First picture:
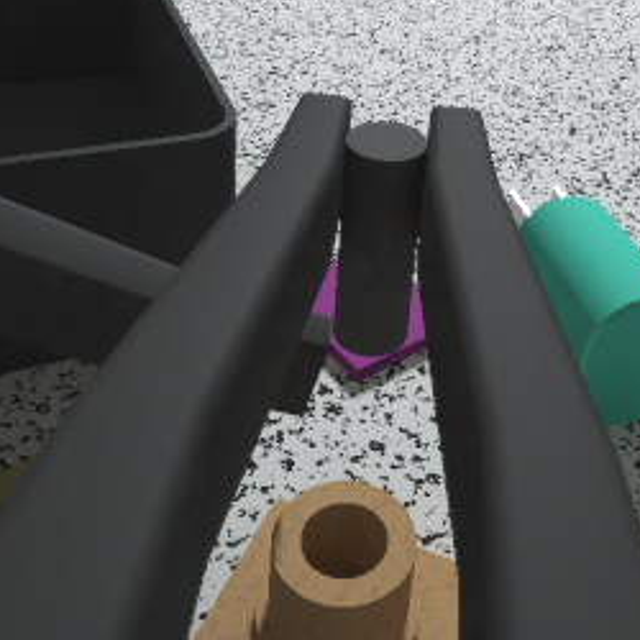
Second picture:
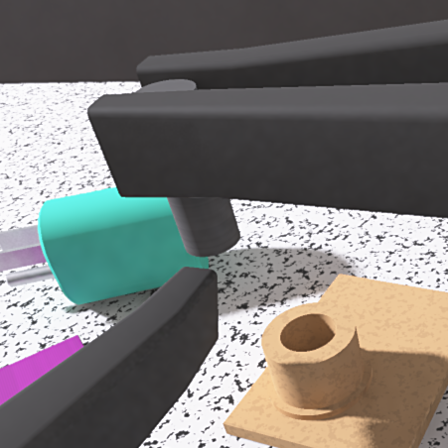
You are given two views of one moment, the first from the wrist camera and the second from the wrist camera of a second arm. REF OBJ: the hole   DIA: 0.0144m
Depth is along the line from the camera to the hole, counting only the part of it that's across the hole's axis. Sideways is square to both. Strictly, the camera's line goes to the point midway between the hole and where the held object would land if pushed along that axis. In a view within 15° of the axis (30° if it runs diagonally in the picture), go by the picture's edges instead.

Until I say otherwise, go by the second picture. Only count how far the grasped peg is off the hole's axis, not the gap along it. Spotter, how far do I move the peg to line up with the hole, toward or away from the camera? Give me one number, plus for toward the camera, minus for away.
+8 mm

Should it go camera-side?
Yes.

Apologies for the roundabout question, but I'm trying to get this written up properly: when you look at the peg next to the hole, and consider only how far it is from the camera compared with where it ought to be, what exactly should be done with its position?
Move it closer to the camera

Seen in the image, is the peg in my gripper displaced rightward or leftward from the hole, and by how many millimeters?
Leftward, 15 mm
